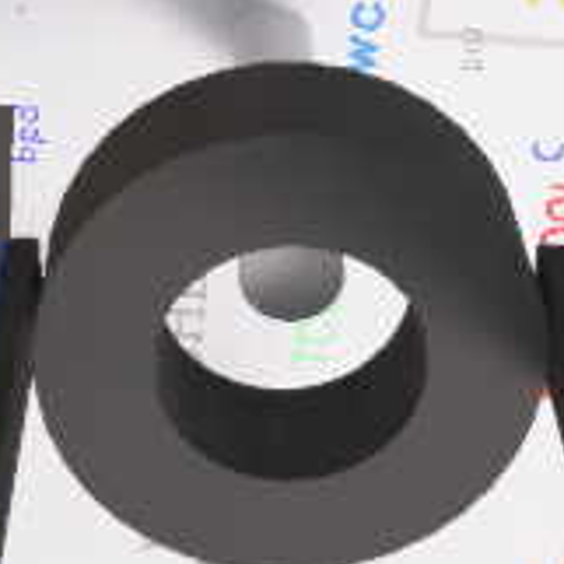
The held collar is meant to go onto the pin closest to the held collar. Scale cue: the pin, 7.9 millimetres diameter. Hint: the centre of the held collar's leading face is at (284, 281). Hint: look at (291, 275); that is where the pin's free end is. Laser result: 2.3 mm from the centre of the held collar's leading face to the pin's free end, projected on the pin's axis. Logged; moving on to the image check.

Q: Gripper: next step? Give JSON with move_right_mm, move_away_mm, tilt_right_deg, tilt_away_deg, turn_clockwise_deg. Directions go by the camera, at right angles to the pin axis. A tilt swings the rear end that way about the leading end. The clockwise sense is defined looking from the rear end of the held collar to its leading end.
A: {"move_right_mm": 0.5, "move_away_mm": 0.9, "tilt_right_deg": 0, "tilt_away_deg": 0, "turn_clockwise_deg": 0}
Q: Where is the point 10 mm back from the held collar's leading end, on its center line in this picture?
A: (289, 353)
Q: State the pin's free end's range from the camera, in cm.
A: 13.8 cm
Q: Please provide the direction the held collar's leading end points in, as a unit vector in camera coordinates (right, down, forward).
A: [-0.01, -0.50, 0.87]
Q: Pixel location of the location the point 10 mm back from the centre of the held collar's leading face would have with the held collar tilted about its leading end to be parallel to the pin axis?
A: (289, 354)
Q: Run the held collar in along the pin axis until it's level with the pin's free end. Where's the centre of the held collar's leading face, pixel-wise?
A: (283, 266)
